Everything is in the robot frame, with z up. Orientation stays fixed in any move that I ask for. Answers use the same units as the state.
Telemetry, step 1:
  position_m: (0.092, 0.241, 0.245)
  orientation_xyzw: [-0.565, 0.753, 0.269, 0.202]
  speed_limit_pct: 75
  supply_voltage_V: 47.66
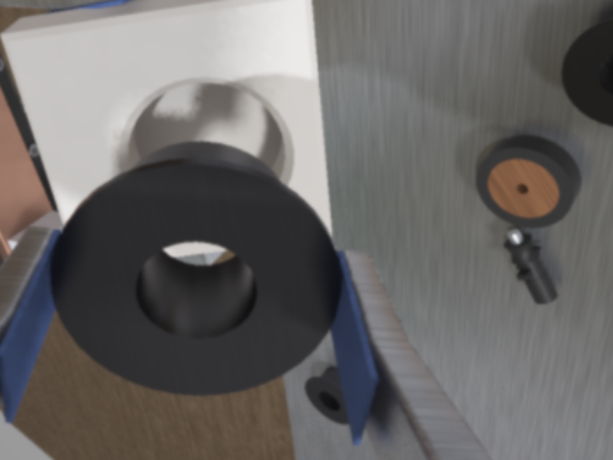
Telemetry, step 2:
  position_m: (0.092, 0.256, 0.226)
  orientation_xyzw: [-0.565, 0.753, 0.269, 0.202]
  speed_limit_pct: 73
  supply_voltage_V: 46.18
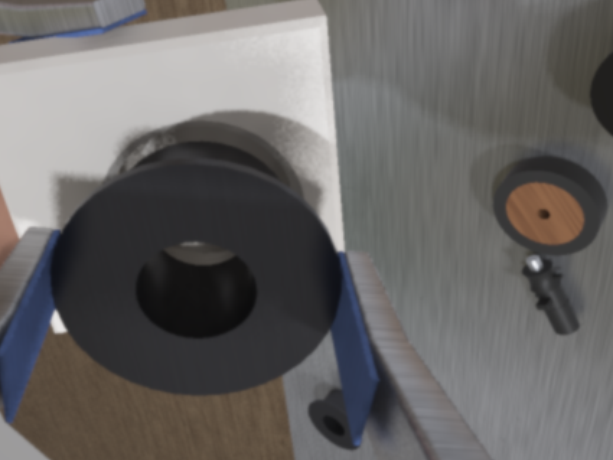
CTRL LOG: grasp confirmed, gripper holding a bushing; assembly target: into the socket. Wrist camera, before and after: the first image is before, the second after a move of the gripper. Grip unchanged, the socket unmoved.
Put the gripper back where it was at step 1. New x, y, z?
(0.092, 0.241, 0.245)
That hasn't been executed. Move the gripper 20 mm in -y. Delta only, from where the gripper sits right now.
(0.000, -0.020, 0.000)
